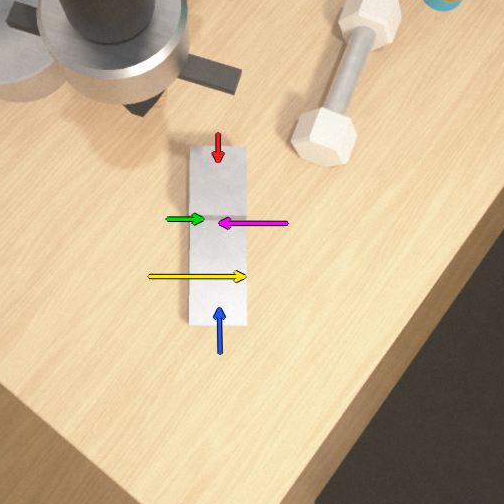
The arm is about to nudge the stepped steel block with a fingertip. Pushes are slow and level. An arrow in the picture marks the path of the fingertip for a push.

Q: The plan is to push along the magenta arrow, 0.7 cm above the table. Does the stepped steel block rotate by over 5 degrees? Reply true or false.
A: false
